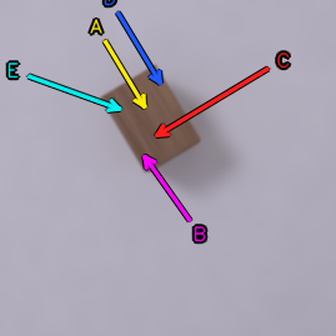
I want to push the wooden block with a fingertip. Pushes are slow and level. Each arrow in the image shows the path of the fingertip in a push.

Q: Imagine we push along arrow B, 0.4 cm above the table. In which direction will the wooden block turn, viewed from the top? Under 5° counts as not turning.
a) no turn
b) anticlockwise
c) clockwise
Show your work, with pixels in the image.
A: The push goes from (189, 219) to (144, 157).
In the image, it goes mostly up.
The center of mass is at (153, 121).
The push's line passes left of the center of mass.
Pushing up, left of the center of mass, turns it clockwise.
Answer: c
